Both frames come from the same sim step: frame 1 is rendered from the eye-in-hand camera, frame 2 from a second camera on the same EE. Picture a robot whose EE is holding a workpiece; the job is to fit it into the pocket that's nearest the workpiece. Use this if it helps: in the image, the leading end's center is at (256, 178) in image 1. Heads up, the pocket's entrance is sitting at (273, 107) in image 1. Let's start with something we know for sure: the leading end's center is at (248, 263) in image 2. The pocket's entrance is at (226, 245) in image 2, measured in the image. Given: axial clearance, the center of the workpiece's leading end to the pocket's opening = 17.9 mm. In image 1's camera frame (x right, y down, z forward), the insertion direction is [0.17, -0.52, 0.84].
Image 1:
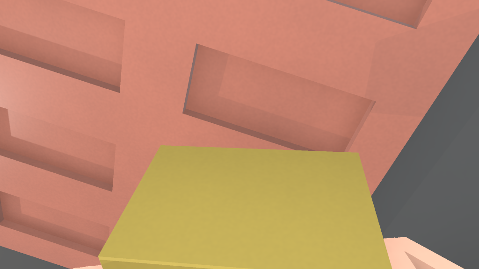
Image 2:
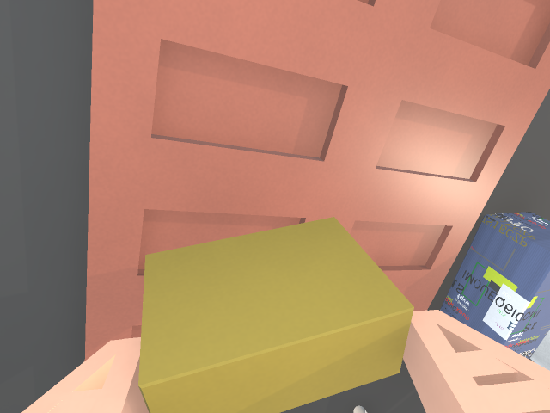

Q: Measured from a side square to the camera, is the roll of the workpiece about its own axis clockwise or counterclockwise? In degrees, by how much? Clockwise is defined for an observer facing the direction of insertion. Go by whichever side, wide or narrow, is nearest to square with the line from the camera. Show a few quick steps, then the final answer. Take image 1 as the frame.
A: Across its leading end, its midline runs from (166, 173) to (352, 182)
Square to the camera, that would run from (165, 165) to (350, 190)
So it's rolled about 6° counterclockwise
Answer: Counterclockwise, 6 degrees
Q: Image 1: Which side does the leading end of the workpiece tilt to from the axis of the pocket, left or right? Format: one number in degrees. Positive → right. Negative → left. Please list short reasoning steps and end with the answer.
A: Leading end at (256, 178)
20 mm back along its center line: (246, 259)
If it were straight, that would be at (239, 257)
The difference has a component of 7.0 px right
At about 6.37 px/mm, that's 7.0 / 6.37 = 1.1 mm
Its rear end leans asin(1.1 / 20) = 3° that way, so its leading end points left
Answer: -3
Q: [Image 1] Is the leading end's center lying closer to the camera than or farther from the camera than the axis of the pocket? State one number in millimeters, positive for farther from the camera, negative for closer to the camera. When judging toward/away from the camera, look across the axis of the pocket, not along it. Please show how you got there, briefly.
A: Image 1: leading end at (256, 178), pocket at (273, 107)
Image 2: leading end at (248, 263), pocket at (226, 245)
Let g be the gap along the axis, d the offset away from image 1's camera, and s the offset to the right in image 1
s ≈ -0.3 mm
In image 1 it looks 14.9 mm out along the axis: 0.46 g + 0.89 d = 14.9
In image 2 it looks 5.3 mm out along the axis: 0.6 g - 0.75 d - 0.29 s = 5.3
Solving: g = 18.0 mm, d = 7.4 mm
Answer: 7.4
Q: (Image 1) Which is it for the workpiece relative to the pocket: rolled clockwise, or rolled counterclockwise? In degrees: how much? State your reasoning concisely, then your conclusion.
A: Across its leading end, its midline runs from (166, 173) to (352, 182)
Matched to the pocket, that would run from (166, 152) to (344, 203)
So it's rolled about 17° counterclockwise
Answer: Counterclockwise, 17 degrees
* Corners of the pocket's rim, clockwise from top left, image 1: (196, 43), (376, 101), (340, 164), (182, 113)
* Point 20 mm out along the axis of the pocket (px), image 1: (263, 155)
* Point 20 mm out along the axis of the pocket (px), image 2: (246, 297)
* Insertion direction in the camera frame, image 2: [-0.34, -0.46, 0.82]
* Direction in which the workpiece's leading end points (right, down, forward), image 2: [-0.29, -0.46, 0.84]
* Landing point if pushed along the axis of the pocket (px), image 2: (229, 221)
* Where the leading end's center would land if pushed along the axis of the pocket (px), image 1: (266, 133)
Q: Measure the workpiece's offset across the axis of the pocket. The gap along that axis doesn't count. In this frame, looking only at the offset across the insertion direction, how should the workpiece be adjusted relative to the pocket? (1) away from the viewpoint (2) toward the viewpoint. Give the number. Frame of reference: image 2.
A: 1
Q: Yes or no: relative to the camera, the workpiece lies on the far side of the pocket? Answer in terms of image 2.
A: No
